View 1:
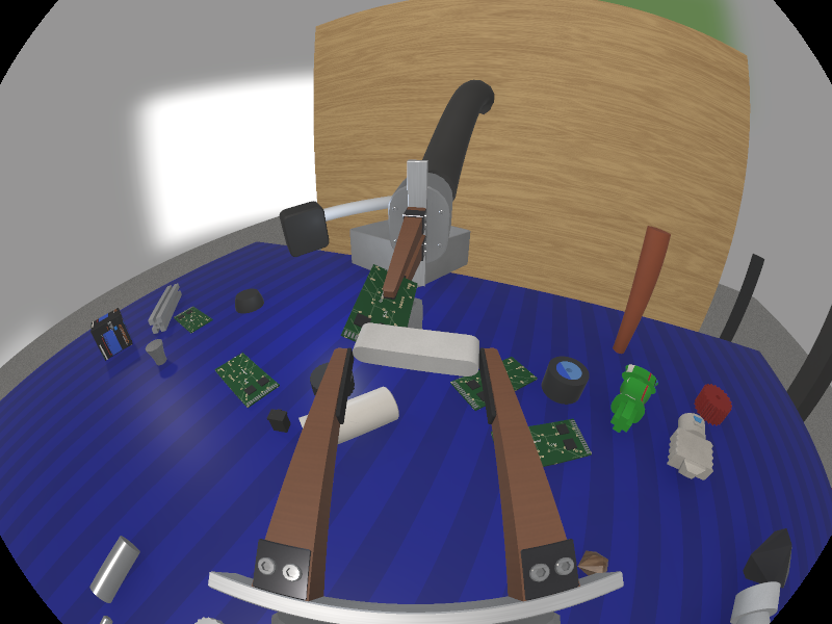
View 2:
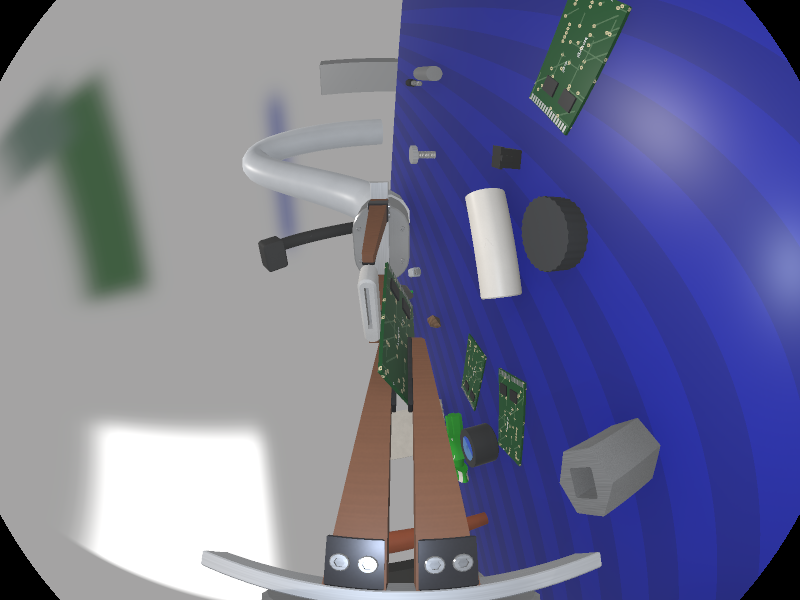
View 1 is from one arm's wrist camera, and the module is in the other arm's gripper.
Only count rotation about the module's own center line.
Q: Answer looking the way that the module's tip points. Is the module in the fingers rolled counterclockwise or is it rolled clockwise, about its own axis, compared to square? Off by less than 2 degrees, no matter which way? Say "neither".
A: counterclockwise
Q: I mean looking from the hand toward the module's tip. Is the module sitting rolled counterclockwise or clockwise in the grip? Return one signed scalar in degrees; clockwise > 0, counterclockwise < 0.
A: -24
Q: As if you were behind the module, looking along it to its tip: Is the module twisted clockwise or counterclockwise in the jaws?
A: counterclockwise
